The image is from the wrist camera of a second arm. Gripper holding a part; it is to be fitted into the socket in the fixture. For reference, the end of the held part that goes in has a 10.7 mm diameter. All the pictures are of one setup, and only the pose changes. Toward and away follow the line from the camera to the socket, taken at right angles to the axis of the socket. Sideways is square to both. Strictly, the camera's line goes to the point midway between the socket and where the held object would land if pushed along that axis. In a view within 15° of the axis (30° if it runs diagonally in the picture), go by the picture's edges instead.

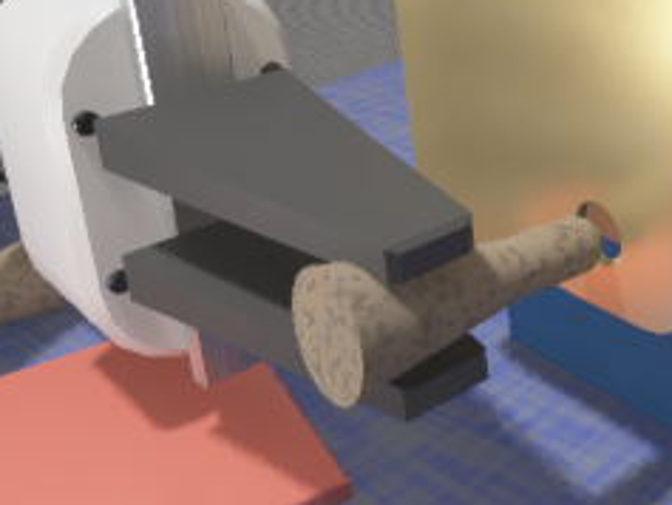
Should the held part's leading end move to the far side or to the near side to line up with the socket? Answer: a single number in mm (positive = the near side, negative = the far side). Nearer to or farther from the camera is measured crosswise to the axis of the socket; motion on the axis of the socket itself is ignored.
0
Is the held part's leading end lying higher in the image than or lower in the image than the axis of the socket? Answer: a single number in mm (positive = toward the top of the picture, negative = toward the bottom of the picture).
0
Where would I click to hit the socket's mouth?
(598, 233)
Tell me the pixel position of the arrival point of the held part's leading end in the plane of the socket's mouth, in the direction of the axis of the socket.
(598, 235)
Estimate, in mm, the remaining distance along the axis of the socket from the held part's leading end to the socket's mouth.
3 mm

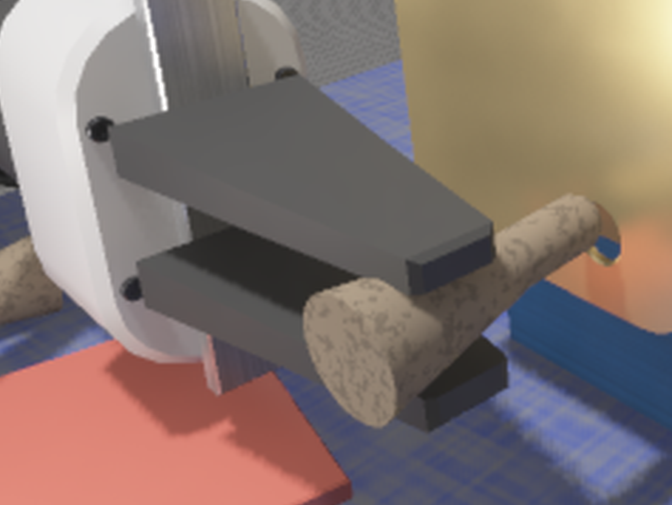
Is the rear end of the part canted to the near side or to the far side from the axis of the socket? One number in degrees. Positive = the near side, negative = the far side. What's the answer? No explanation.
3
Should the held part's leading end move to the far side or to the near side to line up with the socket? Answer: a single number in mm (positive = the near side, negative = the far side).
-2
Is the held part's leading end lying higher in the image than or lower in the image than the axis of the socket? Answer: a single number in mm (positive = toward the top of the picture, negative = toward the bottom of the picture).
4
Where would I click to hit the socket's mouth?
(598, 233)
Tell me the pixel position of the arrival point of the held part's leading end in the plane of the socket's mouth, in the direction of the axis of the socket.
(596, 211)
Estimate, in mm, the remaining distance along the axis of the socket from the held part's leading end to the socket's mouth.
3 mm

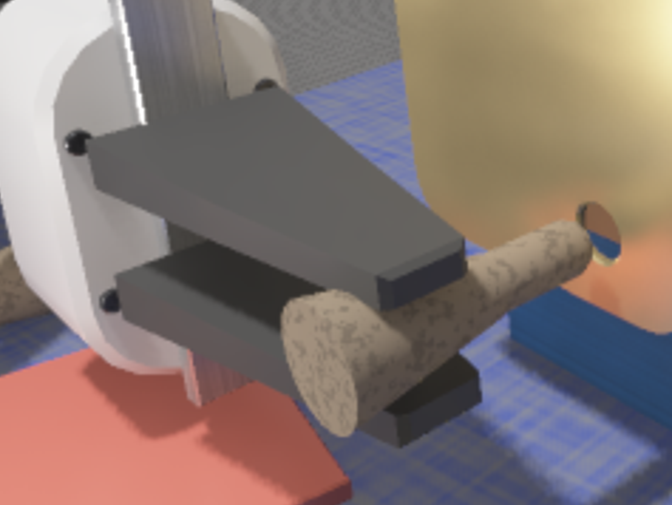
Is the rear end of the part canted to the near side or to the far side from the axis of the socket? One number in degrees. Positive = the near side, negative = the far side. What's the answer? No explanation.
0
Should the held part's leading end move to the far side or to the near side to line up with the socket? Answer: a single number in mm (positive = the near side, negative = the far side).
0
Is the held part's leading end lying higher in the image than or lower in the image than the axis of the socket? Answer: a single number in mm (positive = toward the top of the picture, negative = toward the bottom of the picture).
0
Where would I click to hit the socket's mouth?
(598, 233)
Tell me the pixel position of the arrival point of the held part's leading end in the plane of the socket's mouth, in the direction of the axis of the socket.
(598, 233)
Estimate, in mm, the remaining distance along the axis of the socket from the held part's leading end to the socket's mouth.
5 mm

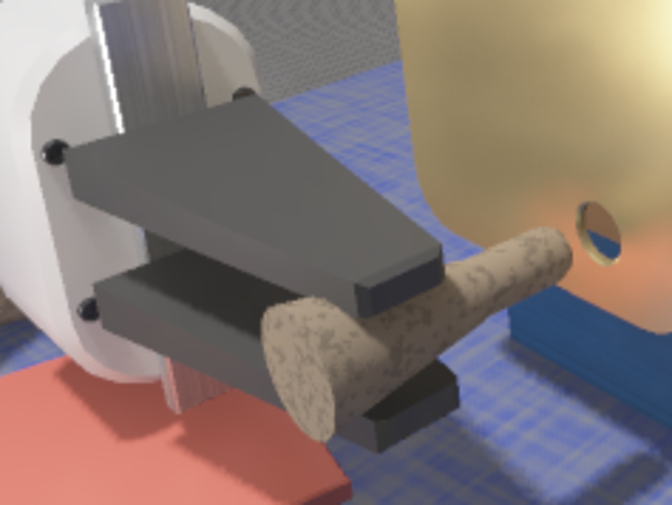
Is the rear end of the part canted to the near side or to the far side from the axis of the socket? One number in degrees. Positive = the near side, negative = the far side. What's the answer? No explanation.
0
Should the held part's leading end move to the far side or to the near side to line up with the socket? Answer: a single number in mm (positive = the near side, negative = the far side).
4
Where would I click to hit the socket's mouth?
(598, 233)
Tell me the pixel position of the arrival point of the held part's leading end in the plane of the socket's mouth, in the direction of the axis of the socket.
(584, 236)
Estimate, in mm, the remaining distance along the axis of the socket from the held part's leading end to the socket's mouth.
6 mm

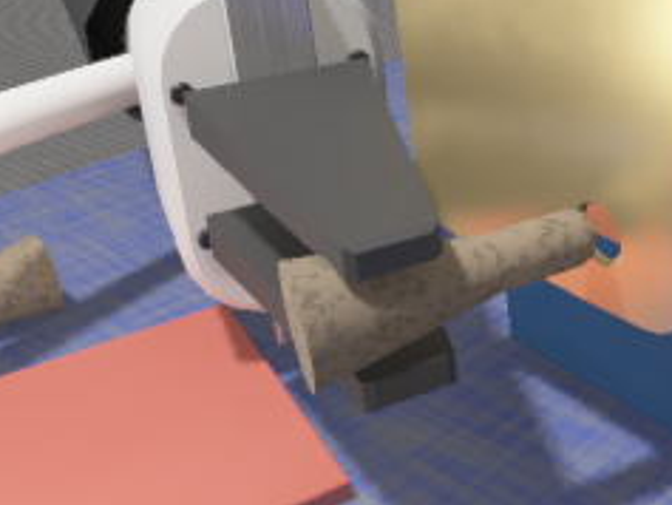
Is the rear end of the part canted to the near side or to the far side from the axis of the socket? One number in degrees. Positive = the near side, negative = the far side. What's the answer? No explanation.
-15
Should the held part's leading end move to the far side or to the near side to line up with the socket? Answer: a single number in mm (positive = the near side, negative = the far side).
-1
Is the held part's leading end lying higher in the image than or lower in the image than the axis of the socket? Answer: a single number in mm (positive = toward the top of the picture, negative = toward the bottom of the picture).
1
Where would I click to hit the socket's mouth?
(598, 233)
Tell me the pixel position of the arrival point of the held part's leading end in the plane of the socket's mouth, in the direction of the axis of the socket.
(599, 227)
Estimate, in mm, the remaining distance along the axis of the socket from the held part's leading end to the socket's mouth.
3 mm

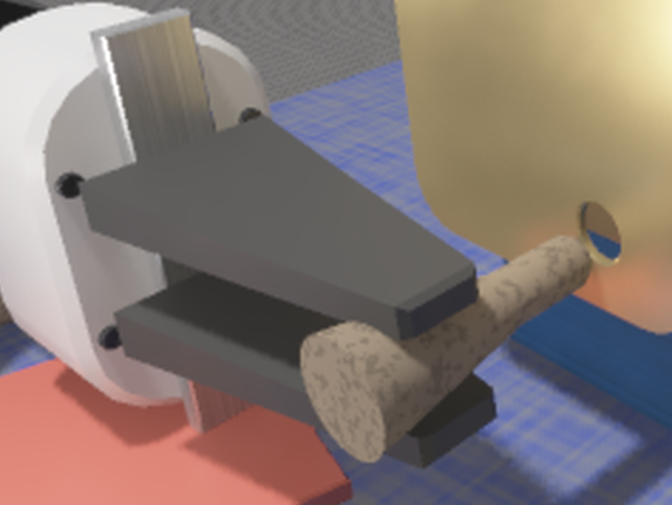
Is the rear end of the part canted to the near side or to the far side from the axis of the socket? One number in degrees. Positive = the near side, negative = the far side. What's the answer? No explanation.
2
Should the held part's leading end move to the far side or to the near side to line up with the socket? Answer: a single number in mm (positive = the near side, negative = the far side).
7
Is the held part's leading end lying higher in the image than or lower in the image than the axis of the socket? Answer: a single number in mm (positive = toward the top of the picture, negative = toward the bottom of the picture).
-2
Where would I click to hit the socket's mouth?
(598, 233)
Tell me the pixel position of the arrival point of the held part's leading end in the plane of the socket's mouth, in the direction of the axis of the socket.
(582, 253)
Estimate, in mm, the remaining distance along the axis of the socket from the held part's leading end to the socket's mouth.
2 mm

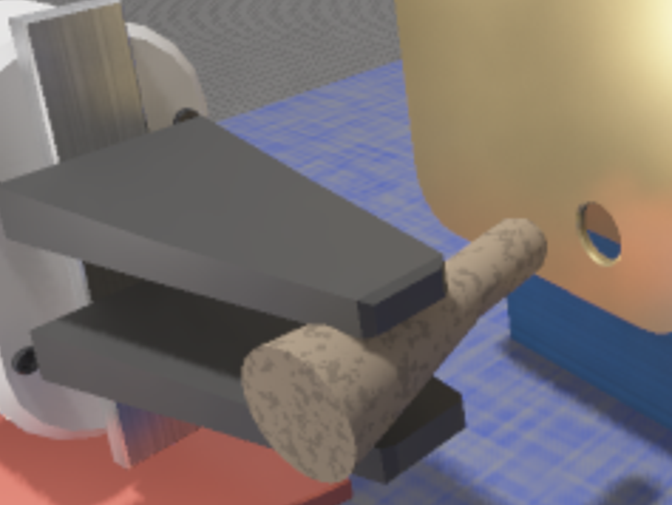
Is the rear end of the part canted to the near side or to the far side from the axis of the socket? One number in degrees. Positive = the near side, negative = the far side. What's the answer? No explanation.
9
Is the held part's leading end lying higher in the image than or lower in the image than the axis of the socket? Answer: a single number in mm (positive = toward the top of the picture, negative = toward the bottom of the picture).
4
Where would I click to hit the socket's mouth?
(598, 233)
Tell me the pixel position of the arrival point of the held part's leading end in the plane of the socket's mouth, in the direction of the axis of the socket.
(591, 210)
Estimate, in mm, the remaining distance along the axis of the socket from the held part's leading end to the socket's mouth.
15 mm

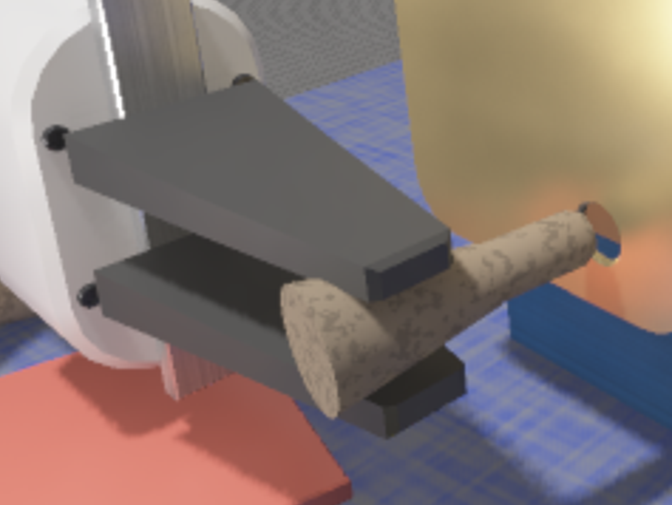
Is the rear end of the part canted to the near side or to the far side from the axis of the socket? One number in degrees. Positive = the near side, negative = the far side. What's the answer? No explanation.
-8
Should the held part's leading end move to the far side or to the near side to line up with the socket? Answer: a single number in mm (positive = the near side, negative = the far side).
-1
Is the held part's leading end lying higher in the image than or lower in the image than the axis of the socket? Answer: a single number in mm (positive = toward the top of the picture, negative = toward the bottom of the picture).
1
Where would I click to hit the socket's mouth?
(598, 233)
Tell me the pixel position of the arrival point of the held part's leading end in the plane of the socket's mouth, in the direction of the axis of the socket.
(598, 227)
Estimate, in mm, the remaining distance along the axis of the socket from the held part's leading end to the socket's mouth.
4 mm
